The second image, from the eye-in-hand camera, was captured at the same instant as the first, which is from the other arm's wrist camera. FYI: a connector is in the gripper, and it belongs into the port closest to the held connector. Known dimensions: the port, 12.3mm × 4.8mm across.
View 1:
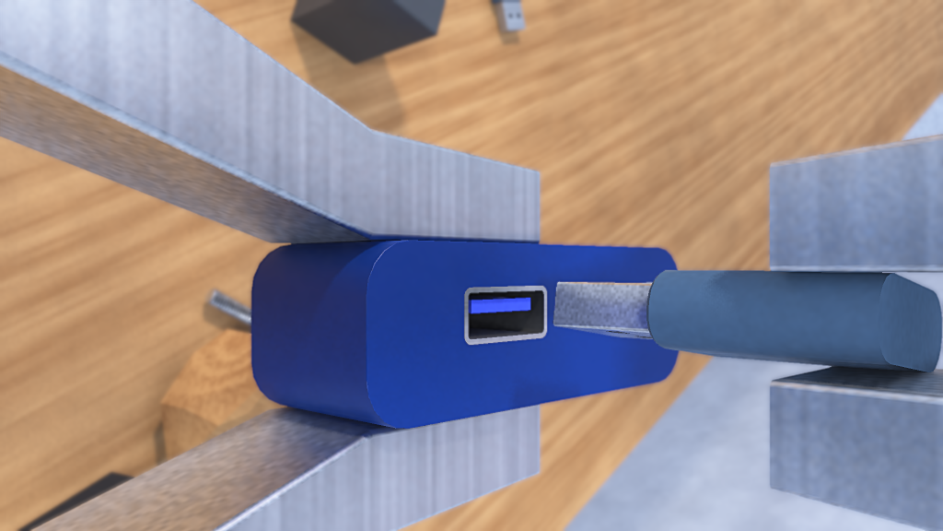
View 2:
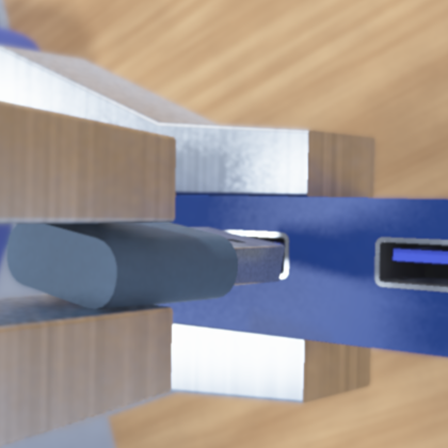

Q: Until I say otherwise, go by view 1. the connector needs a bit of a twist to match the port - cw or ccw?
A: ccw

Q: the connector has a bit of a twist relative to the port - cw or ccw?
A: cw

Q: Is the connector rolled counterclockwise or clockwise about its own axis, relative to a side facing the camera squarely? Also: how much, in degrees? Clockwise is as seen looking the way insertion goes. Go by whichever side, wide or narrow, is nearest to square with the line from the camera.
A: clockwise, 5.3 degrees

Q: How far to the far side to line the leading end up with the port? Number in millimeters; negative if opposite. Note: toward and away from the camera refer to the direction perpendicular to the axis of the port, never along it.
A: -5

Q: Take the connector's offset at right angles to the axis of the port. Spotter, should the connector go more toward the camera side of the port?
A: Yes

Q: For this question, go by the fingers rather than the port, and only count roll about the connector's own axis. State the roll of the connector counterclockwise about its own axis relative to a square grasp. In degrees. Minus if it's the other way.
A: -9.0

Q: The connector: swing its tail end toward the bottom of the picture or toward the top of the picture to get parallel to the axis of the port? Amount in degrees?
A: 0.0 degrees
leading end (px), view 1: (588, 310)
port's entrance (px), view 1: (507, 313)
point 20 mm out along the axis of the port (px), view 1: (671, 322)
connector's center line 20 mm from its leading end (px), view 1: (770, 318)
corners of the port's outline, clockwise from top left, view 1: (467, 292), (543, 290), (543, 332), (467, 339)
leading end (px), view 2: (242, 253)
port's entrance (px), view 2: (245, 253)
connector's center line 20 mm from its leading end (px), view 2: (136, 258)
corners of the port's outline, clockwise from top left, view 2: (208, 233), (285, 237), (284, 274), (207, 268)
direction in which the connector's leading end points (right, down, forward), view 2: [0.69, 0.00, 0.73]
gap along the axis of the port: 7 mm
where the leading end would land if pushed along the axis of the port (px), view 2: (275, 251)
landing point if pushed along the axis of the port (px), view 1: (535, 308)
